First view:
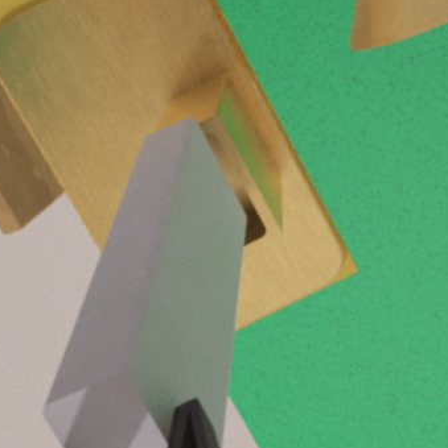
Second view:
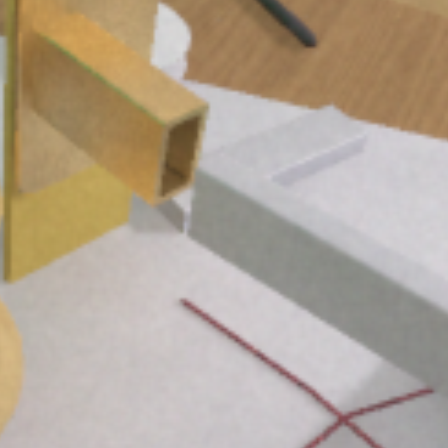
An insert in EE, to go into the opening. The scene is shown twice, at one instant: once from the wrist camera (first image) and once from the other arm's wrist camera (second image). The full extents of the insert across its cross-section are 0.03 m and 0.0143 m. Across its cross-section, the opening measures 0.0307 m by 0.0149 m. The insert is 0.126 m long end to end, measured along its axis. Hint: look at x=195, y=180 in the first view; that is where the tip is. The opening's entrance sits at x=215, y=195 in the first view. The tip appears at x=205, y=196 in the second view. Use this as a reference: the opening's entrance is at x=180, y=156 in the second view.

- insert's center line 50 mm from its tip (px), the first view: x=176, y=264
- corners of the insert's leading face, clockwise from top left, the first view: x=139, y=138, x=193, y=114, x=249, y=220, x=197, y=243
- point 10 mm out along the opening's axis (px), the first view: x=213, y=205
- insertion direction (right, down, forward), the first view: [-0.02, -0.29, 0.96]
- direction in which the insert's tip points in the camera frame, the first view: [0.00, -0.39, 0.92]
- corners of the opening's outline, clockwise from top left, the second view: x=169, y=128, x=202, y=112, x=189, y=182, x=158, y=198
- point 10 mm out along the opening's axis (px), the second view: x=200, y=172
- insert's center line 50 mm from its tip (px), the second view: x=325, y=266
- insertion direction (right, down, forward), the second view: [-0.70, -0.56, 0.45]
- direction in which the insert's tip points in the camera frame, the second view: [-0.75, -0.47, 0.47]
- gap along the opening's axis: 1.35 cm
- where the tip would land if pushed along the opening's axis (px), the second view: x=177, y=174
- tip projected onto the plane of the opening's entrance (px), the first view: x=198, y=167
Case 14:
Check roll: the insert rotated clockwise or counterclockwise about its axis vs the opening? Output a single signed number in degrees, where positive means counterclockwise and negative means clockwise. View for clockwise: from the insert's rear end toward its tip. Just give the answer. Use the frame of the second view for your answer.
-2
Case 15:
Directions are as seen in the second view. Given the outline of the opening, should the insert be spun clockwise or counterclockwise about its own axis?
counterclockwise
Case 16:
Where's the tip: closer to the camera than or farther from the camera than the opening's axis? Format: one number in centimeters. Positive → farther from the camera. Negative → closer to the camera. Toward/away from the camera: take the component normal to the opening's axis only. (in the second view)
0.62
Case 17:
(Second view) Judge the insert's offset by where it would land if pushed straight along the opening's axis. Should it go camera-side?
Yes.
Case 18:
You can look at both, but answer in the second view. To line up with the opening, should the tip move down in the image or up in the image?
up
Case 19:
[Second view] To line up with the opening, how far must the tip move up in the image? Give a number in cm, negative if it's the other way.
0.56
